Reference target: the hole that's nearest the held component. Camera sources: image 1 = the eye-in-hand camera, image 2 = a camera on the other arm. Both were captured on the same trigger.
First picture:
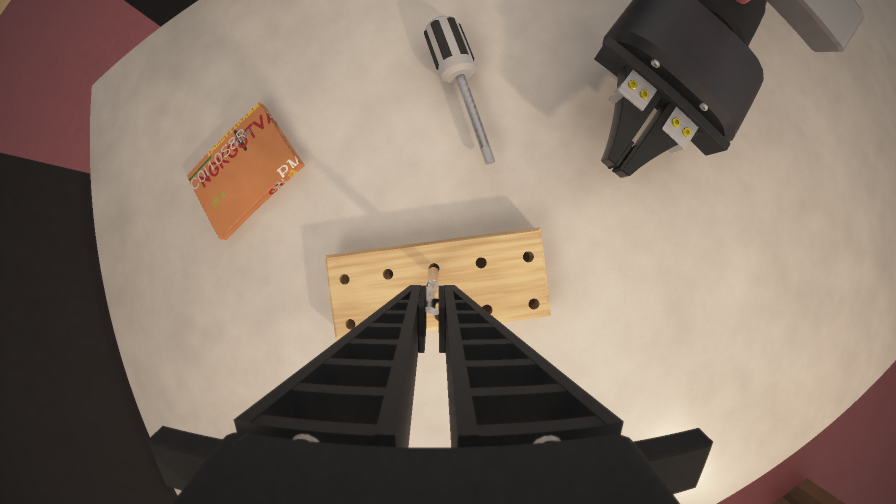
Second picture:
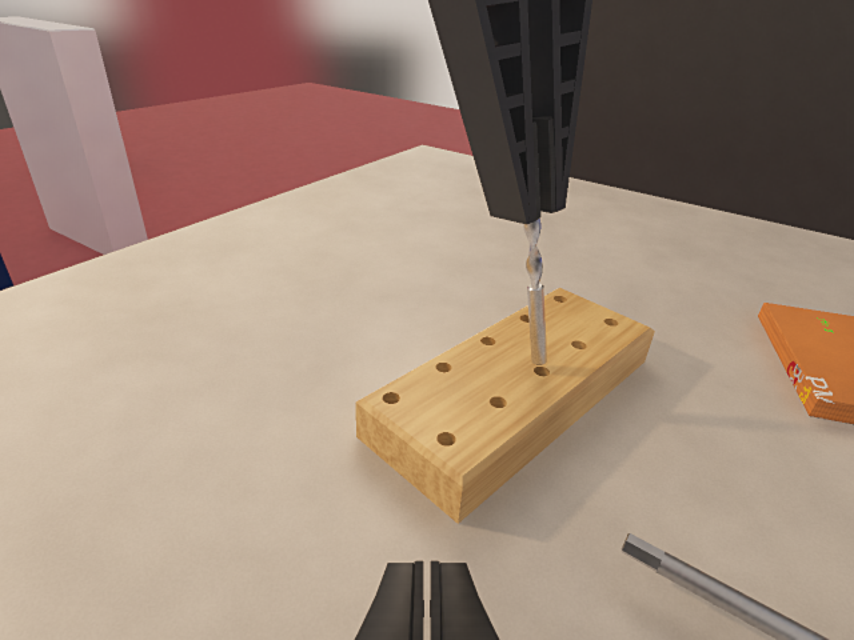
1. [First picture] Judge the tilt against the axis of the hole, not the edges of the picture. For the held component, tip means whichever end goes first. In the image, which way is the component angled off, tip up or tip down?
Tip up
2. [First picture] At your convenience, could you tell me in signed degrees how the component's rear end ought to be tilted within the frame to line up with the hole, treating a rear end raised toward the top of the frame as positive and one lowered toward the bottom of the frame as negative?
+10.1°
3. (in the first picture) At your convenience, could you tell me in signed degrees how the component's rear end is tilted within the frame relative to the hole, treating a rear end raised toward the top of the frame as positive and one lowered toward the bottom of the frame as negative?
-10.1°
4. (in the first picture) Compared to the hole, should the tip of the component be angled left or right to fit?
Right.
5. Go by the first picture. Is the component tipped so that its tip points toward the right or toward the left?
Its tip points toward the left.
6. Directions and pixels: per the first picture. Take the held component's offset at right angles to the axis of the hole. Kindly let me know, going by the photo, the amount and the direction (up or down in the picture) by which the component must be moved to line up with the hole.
Up, 2 mm
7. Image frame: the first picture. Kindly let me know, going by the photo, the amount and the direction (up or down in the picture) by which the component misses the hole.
Down, 2 mm
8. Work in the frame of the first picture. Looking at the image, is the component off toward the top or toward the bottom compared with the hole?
It's off toward the bottom of the image.
